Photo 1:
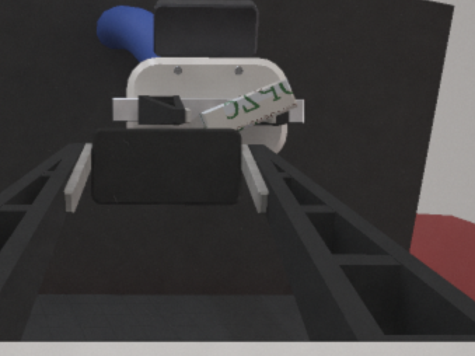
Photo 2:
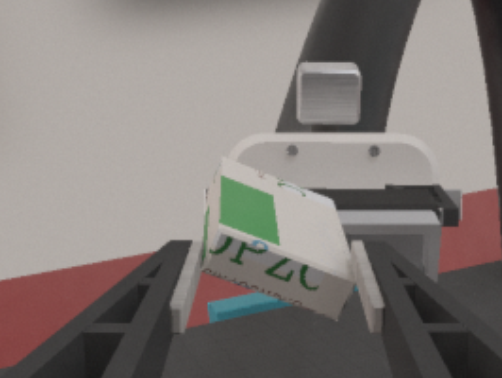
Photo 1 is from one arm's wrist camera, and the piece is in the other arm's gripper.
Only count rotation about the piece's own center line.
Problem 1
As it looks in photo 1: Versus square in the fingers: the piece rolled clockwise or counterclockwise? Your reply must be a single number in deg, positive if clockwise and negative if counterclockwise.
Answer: -22.8

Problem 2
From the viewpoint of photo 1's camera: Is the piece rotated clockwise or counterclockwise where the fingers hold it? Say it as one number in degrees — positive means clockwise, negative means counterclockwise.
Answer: -22.8
